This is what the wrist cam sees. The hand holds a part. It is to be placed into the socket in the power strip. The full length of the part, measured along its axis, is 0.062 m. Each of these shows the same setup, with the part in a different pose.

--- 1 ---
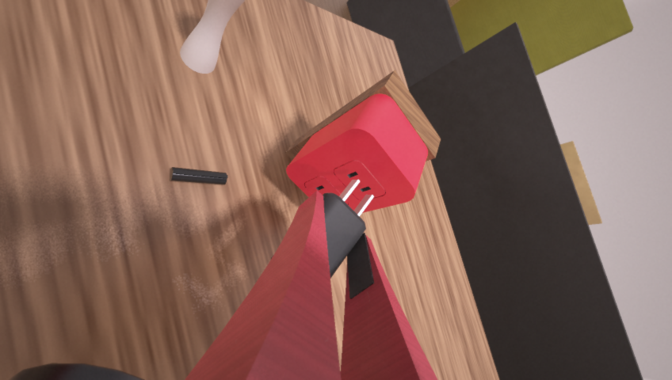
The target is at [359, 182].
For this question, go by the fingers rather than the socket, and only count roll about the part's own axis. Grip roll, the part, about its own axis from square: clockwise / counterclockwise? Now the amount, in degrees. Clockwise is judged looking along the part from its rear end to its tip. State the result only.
4° clockwise

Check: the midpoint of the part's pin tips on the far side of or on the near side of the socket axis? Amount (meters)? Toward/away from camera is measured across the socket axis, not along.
0.0062 m to the near side

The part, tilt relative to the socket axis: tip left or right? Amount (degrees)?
10° right
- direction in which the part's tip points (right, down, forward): [0.60, -0.74, 0.30]

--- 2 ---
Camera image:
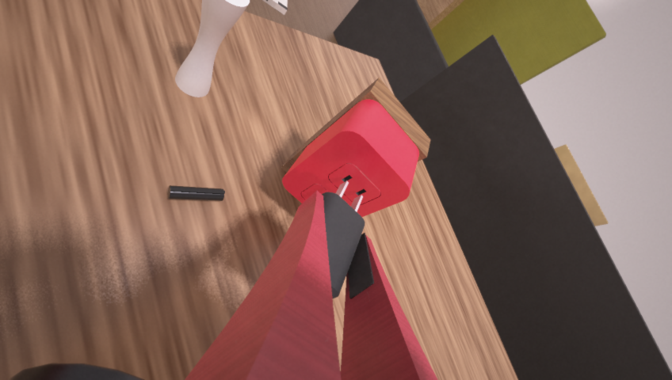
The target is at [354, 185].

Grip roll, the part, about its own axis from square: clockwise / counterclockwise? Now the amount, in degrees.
0°

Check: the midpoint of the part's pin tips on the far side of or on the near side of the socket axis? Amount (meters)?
0.0000 m

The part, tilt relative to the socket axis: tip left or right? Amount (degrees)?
0°
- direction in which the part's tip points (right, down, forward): [0.35, -0.67, 0.65]

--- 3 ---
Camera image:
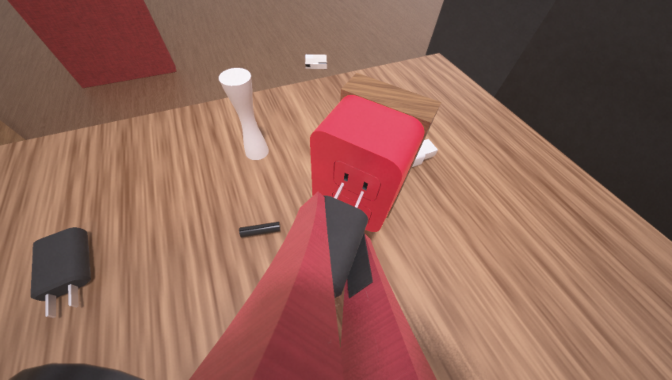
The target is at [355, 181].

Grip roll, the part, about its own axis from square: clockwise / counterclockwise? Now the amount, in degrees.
30° counterclockwise

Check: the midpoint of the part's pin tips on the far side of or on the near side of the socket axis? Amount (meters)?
0.0046 m to the far side

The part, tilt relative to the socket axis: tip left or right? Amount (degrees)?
6° left
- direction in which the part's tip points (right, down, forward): [0.35, -0.67, 0.65]

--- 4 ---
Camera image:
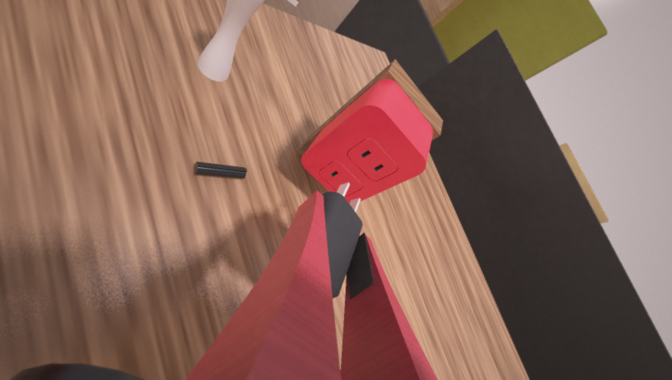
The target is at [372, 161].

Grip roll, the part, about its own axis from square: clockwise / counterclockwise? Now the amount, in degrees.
12° clockwise

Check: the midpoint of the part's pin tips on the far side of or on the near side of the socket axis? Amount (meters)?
0.0080 m to the far side

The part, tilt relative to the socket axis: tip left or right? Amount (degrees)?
1° left
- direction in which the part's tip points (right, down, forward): [0.32, -0.63, 0.71]

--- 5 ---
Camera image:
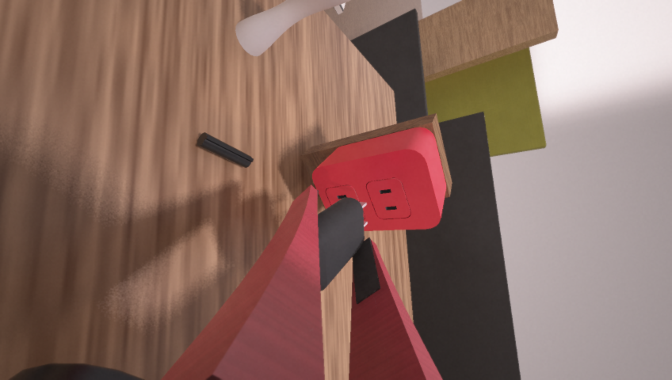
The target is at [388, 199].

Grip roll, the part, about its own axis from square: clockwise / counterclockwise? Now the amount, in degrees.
35° clockwise

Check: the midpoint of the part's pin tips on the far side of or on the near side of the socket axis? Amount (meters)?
0.0086 m to the far side

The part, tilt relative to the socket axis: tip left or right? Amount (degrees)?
8° right
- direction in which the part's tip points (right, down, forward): [0.47, -0.27, 0.84]

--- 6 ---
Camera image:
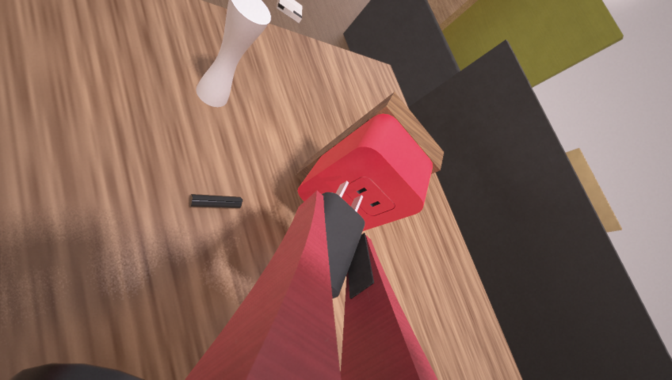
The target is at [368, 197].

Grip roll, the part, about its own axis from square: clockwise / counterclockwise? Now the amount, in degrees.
0°

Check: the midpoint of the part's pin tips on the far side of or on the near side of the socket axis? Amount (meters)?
0.0059 m to the near side

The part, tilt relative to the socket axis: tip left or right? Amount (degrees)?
2° left
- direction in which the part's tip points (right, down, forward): [0.35, -0.67, 0.65]

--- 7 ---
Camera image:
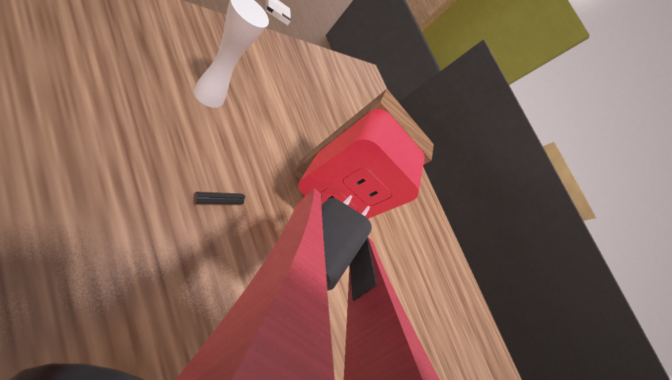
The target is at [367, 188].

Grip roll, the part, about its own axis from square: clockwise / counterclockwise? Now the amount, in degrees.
27° counterclockwise

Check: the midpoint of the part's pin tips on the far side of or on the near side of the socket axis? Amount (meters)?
0.0020 m to the near side

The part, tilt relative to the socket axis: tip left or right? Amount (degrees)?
12° right
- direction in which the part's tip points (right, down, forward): [0.45, -0.39, 0.80]

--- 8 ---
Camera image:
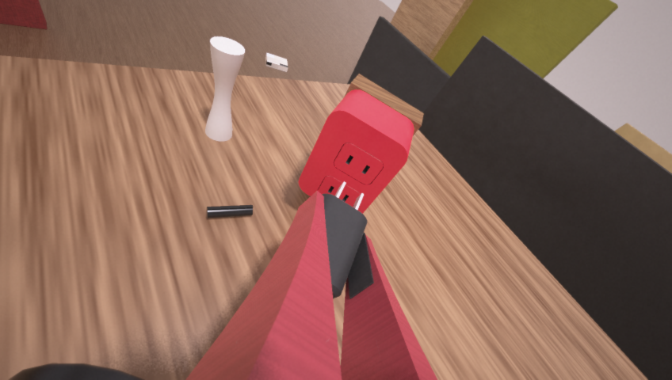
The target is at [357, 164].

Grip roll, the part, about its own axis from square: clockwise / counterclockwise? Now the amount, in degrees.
16° counterclockwise

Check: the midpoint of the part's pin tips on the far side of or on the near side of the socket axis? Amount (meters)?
0.0021 m to the far side

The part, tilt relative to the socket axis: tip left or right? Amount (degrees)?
1° right
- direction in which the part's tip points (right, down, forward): [0.35, -0.67, 0.65]
